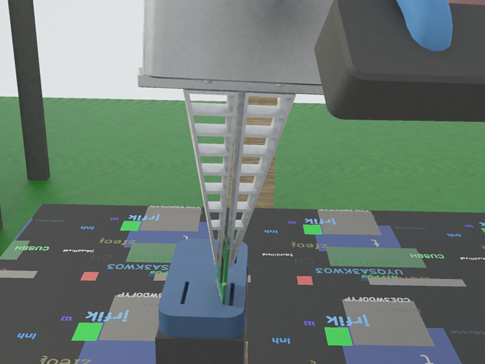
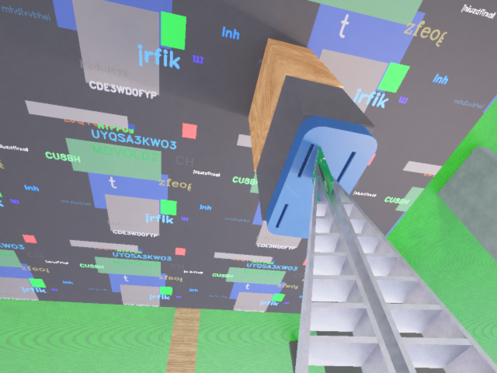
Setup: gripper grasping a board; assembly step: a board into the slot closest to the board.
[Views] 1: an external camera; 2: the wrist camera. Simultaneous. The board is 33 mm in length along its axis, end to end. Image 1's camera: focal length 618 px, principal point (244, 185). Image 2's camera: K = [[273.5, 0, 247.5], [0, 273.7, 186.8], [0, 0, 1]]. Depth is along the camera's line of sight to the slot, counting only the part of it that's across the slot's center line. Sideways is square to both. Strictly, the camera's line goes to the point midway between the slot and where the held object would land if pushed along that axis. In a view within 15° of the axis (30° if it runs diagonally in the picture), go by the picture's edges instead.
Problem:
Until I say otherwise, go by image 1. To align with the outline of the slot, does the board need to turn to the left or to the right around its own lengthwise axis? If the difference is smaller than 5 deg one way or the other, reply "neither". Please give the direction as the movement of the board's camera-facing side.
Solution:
Left

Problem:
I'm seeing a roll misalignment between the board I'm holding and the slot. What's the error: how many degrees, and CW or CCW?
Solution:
13° CCW

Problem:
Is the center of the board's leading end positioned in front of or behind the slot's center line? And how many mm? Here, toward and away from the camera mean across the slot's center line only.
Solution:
0 mm

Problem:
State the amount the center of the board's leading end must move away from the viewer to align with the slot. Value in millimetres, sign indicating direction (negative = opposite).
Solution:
0

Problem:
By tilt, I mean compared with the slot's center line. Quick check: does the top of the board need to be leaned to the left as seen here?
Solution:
Yes.

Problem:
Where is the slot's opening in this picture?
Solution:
(231, 293)

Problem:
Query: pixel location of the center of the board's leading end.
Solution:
(220, 292)

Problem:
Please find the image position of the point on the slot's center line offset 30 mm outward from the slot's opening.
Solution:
(232, 244)

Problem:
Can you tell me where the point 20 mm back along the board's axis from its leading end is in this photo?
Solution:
(222, 260)

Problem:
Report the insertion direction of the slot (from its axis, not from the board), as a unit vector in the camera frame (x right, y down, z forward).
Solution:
[-0.02, 0.93, 0.36]

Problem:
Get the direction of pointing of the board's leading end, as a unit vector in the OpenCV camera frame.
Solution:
[-0.09, 0.93, 0.36]

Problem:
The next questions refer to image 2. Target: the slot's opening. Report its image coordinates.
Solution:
(305, 161)

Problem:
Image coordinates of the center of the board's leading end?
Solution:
(315, 163)

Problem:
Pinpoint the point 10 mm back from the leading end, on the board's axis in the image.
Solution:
(319, 173)

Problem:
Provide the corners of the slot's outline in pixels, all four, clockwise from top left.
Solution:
(311, 144), (314, 145), (300, 177), (297, 176)

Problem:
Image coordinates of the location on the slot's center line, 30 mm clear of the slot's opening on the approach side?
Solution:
(318, 194)

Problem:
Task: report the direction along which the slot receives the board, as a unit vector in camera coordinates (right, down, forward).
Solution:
[-0.05, -0.64, 0.77]

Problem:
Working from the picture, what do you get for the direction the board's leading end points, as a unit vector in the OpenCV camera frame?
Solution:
[0.01, -0.63, 0.78]

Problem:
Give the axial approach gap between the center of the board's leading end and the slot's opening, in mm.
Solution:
0

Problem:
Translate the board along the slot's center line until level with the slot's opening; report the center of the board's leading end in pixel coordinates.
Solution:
(315, 163)

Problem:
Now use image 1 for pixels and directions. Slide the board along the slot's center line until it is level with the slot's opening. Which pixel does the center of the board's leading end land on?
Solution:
(220, 293)

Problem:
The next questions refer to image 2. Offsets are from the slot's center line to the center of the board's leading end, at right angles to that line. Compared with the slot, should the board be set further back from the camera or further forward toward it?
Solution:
Further forward

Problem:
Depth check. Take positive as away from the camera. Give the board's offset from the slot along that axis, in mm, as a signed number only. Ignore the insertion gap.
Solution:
+4

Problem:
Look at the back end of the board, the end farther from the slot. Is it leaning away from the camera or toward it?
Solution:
Toward it

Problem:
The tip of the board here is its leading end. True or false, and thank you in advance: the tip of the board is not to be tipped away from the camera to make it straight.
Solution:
True
